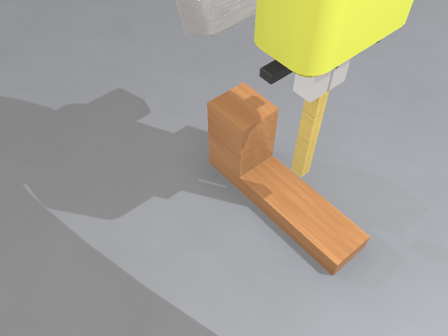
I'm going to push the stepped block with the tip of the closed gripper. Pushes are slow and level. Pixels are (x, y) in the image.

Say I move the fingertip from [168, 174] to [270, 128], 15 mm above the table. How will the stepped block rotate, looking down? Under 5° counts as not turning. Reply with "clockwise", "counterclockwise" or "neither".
clockwise
